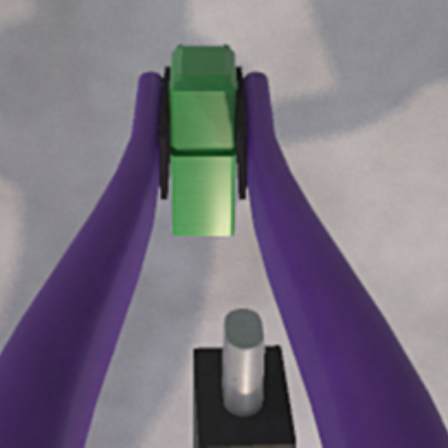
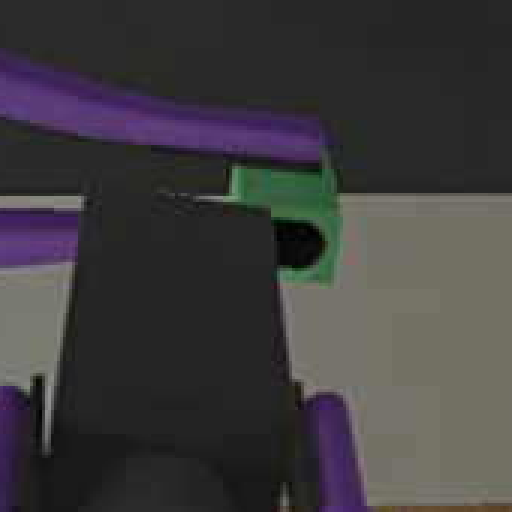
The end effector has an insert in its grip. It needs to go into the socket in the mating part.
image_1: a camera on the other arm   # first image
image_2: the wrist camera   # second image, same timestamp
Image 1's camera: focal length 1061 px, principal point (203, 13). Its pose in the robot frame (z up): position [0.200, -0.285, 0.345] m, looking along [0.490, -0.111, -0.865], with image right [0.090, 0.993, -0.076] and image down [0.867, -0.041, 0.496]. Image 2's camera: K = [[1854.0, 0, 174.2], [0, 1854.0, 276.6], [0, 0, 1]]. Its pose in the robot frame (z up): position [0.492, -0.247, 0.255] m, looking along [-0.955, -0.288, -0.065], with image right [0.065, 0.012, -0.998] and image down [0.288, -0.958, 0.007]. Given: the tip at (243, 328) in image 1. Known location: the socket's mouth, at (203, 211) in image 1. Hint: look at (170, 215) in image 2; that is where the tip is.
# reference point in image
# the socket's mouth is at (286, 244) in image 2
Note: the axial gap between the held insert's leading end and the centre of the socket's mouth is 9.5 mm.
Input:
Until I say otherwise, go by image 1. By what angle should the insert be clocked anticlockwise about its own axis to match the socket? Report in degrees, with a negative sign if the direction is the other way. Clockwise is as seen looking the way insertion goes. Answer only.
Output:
3
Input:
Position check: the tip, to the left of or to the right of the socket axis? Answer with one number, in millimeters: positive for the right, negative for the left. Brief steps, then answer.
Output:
Tip at (243, 328), socket at (203, 211)
Gap along the axis ≈ 9.5 mm
Pushed straight in, it lands at (245, 271)
Its miss has a component of 42.3 px to the right
Scale that way ≈ 7.4 px/mm
Offset = 42.3 / 7.4 = 5.7 mm
=> 5.7
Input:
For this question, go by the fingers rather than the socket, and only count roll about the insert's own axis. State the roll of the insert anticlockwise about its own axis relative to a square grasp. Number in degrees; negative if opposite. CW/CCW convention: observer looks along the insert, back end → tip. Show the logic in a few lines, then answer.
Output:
Across its tip, its midline runs from (225, 328) to (262, 327)
Square in the fingers, that would run from (225, 327) to (262, 329)
So it's rolled about 7° clockwise
=> -7
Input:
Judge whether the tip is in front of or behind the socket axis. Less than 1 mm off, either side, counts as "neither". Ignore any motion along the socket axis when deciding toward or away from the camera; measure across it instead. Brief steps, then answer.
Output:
Image 1: tip at (243, 328), socket at (203, 211)
Image 2: tip at (170, 215), socket at (286, 244)
Let g be the gap along the axis, d the offset away from image 1's camera, and s the offset to the right in image 1
s ≈ 5.7 mm
In image 1 it looks 15.4 mm out along the axis: 0.81 g - 0.58 d + 0.01 s = 15.4
In image 2 it looks -11.6 mm across the axis (right is positive): 0.98 d + 0.2 s = -11.6
Solving: g = 9.6 mm, d = -13.0 mm
=> in front
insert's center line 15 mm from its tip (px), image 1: (241, 410)
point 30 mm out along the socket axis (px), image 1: (203, 373)
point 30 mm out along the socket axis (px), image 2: (298, 355)
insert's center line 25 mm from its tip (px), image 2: (168, 308)
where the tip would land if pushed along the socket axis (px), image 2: (172, 186)
